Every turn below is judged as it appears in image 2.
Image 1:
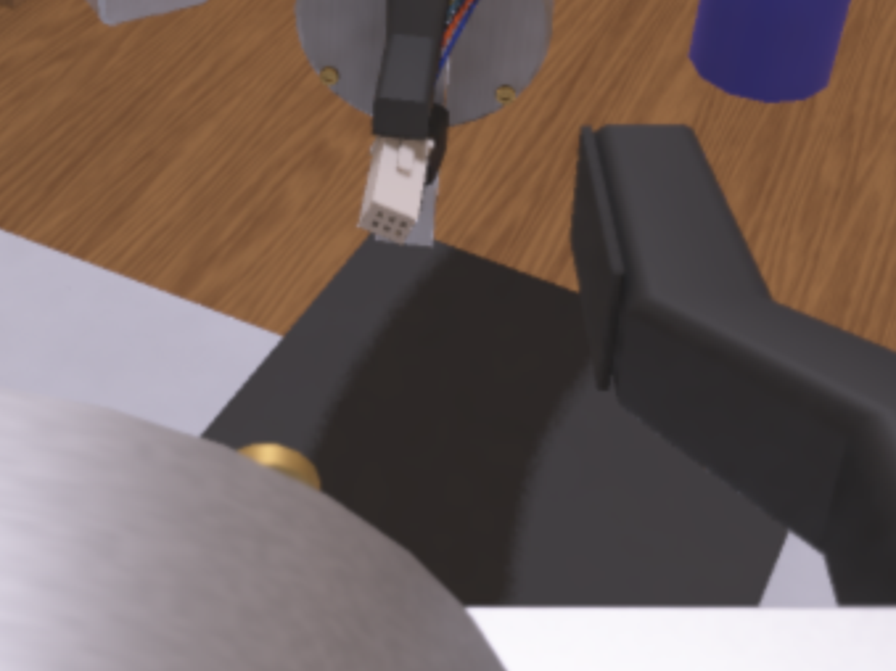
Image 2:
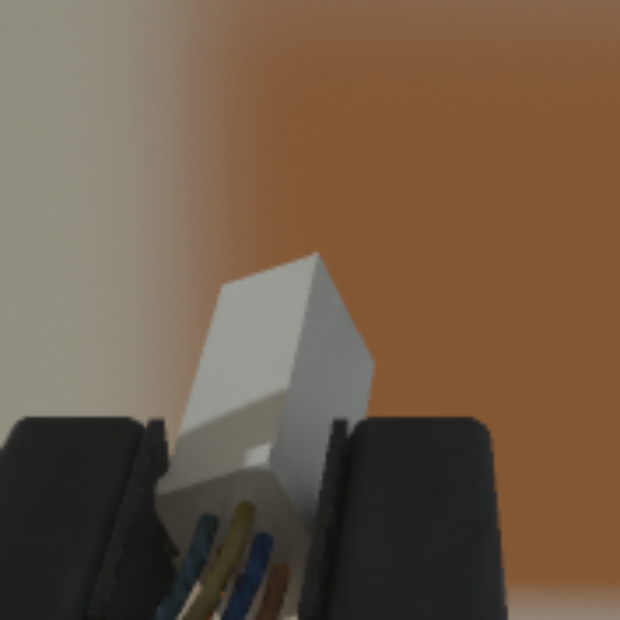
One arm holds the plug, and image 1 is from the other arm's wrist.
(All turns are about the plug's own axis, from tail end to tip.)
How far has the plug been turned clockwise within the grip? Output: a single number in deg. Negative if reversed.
-20
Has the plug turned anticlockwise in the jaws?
yes
